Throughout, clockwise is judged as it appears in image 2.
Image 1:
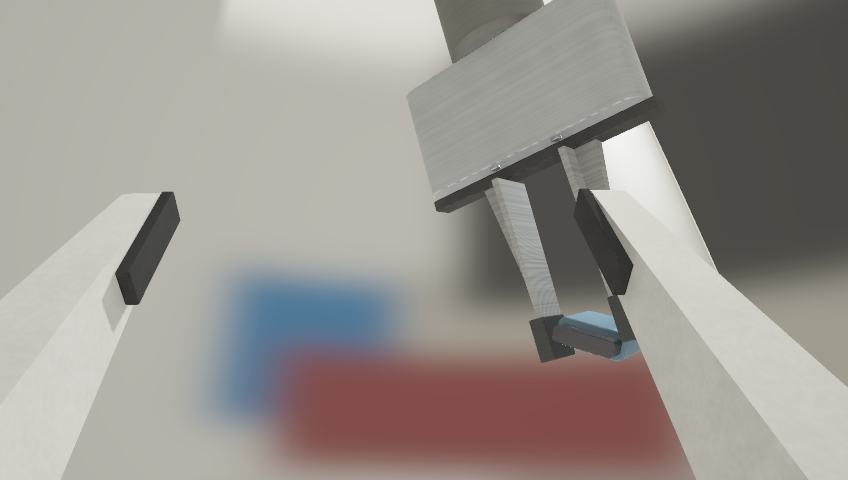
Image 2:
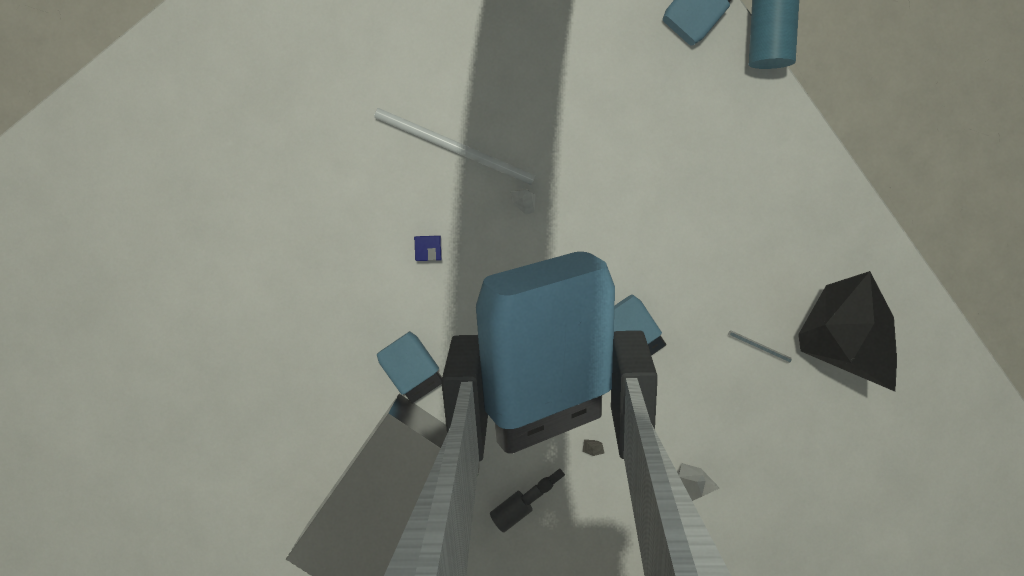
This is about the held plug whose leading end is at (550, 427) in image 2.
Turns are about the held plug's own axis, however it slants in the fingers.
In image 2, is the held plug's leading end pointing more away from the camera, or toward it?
away
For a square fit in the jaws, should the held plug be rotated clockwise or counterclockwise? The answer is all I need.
clockwise
